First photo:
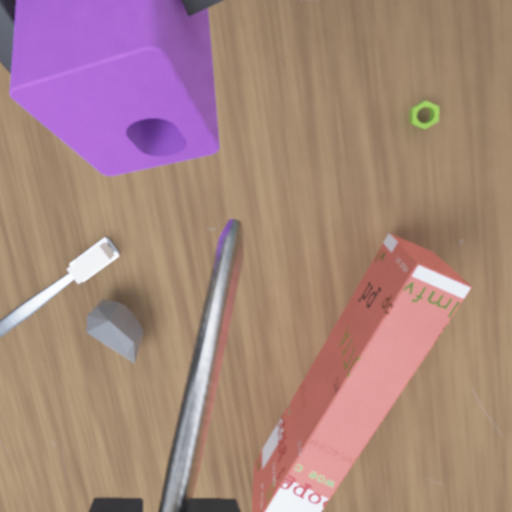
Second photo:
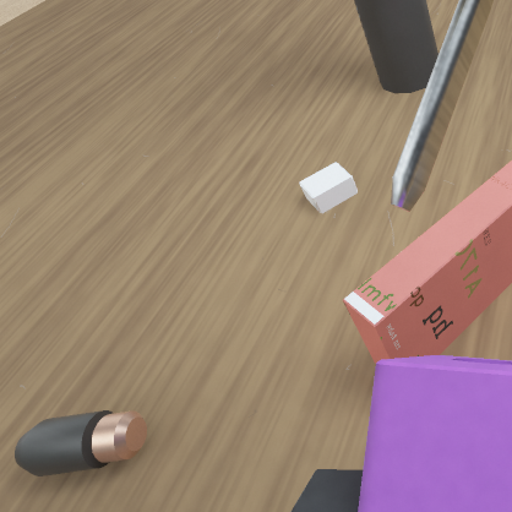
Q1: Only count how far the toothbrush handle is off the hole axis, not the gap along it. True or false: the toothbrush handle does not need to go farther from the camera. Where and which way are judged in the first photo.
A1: False

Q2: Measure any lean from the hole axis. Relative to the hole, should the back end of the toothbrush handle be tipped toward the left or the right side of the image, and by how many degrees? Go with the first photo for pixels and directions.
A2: Toward the right side, 16 degrees

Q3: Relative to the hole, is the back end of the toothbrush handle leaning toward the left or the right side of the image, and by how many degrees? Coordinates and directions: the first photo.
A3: Toward the left side, 16 degrees

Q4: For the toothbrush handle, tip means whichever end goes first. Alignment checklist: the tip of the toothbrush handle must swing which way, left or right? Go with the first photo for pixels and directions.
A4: left

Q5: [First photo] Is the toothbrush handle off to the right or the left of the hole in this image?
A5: The right

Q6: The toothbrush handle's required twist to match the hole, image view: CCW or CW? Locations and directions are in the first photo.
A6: CCW

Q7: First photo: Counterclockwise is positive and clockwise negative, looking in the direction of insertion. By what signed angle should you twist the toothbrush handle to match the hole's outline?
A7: +4°

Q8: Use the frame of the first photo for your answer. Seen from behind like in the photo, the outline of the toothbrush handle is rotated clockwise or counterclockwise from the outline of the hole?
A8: clockwise
